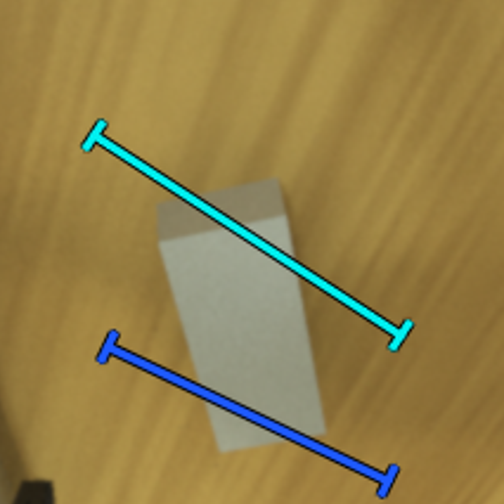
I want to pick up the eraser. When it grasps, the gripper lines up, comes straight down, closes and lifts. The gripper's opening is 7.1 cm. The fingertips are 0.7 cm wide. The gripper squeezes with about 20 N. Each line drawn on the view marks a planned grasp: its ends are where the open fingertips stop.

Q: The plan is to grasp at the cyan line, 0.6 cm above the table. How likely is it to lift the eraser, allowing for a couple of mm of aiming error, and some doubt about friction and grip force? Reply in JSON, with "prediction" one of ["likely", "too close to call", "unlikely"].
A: {"prediction": "unlikely"}
